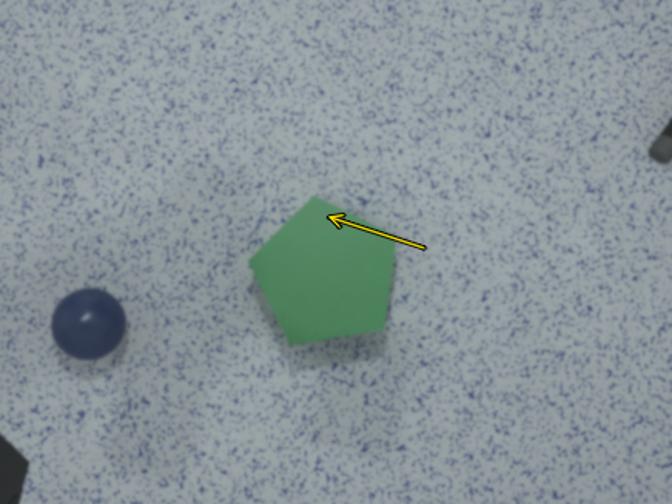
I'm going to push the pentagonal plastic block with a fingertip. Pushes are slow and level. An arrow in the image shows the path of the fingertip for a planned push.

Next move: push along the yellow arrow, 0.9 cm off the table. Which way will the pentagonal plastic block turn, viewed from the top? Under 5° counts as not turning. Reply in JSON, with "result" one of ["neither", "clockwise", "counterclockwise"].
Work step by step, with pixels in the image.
The push goes from [424, 248] to [329, 217].
In the image, it goes mostly left.
The center of mass is at [326, 275].
The push's line passes above the center of mass.
Pushing left, above the center of mass, turns it counterclockwise.
Answer: {"result": "counterclockwise"}
